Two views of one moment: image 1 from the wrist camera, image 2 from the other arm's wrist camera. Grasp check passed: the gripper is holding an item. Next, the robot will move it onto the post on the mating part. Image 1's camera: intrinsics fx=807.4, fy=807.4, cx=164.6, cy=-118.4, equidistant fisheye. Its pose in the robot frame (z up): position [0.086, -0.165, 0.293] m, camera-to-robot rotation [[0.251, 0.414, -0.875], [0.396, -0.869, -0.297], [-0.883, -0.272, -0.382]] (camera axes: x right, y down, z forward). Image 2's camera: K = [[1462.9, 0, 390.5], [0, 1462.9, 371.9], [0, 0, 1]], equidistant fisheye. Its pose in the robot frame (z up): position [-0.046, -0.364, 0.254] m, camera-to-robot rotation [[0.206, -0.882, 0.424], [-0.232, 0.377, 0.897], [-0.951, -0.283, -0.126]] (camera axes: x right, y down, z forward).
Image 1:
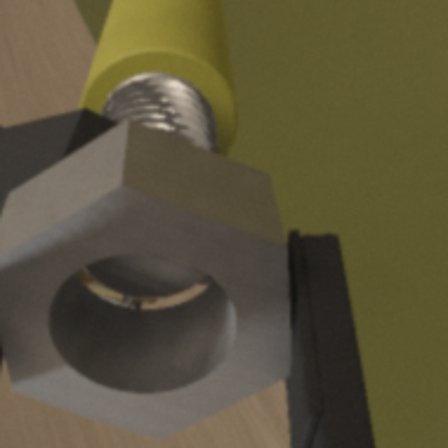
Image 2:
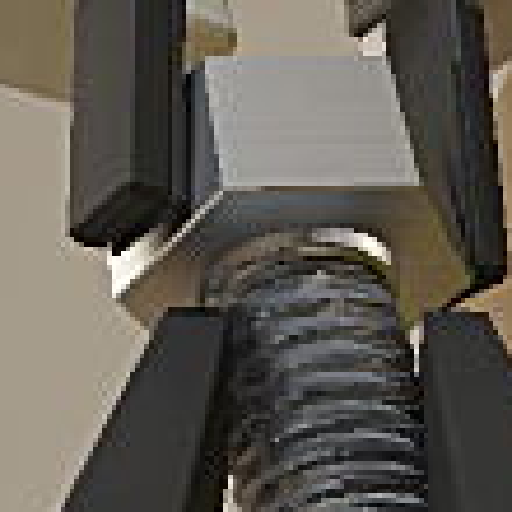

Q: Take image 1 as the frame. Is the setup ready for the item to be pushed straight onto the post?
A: Yes. It's lined up and straight, so slide it straight on.
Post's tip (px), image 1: [146, 243]
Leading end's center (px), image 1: [146, 246]
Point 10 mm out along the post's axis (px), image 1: [141, 289]
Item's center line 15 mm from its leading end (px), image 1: [142, 317]
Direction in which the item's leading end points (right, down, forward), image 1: [0.01, -0.12, 0.99]
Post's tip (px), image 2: [299, 296]
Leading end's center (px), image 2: [298, 291]
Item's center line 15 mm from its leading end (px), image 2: [277, 176]
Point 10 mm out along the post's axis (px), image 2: [283, 216]
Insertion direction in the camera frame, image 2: [0.20, 0.85, -0.49]
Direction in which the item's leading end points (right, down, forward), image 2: [0.19, 0.84, -0.51]
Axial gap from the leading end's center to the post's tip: 1 mm
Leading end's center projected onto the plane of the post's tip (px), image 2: [299, 296]
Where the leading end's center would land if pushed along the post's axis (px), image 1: [146, 243]
